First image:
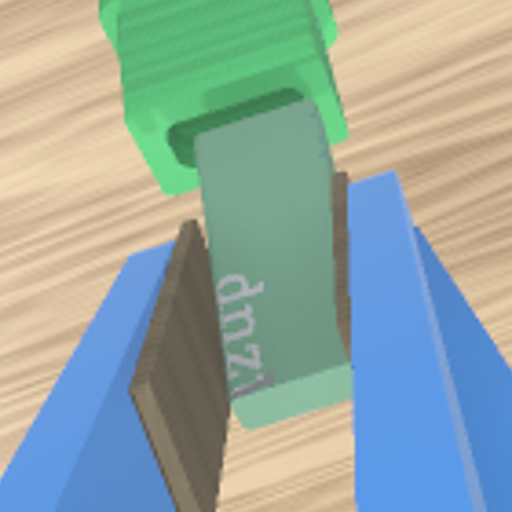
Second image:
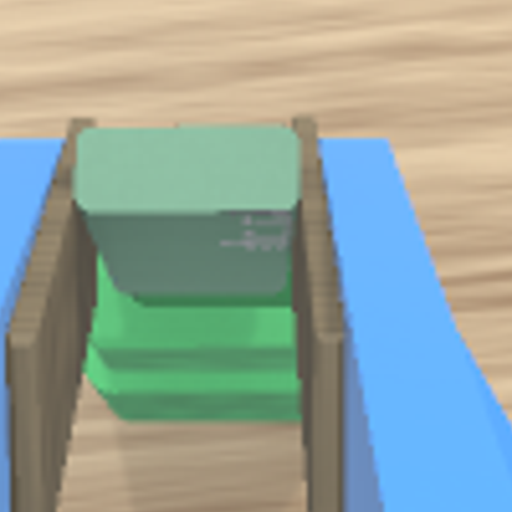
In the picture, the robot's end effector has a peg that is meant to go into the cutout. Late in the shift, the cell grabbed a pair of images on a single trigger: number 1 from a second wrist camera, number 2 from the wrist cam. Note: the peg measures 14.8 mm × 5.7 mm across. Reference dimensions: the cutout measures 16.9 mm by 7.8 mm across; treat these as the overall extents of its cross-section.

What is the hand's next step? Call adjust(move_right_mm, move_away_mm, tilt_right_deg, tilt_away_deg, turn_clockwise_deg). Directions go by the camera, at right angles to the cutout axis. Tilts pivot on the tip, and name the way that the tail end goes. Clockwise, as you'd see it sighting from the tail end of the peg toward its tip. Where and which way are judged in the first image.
adjust(-2.2, 0.6, 0, 0, 0)

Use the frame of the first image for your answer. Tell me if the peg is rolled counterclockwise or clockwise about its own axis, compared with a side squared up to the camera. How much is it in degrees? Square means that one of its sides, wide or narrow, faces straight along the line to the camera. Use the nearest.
counterclockwise, 10°
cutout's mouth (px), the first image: (239, 128)
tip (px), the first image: (259, 133)
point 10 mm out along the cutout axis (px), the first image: (250, 189)
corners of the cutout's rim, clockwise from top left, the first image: (160, 128), (298, 83), (316, 128), (183, 172)
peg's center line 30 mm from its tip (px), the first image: (298, 338)
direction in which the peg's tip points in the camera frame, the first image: [-0.17, -0.67, 0.73]
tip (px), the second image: (199, 260)
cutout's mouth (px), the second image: (225, 261)
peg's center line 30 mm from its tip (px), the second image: (190, 189)
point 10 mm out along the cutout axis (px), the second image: (224, 241)
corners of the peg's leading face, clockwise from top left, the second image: (113, 227), (285, 226), (286, 293), (112, 294)
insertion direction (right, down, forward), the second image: [-0.01, 0.30, 0.95]
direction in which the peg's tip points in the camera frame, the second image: [-0.01, 0.30, 0.95]
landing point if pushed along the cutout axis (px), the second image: (200, 264)
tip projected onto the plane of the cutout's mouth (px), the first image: (257, 121)
